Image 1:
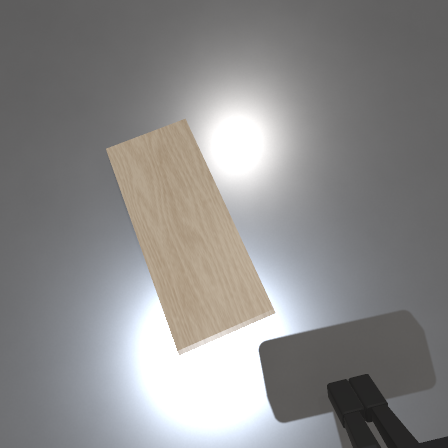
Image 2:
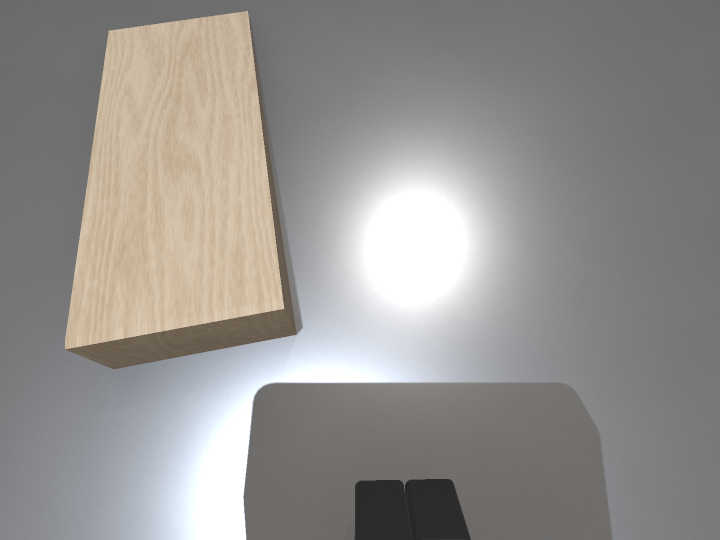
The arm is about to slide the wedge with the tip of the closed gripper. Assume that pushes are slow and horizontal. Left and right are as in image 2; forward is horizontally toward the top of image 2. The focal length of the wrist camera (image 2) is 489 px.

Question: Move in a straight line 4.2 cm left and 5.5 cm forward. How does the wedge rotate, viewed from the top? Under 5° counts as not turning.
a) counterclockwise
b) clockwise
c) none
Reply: c

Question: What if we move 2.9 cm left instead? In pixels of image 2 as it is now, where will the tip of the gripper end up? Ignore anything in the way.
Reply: [252, 498]
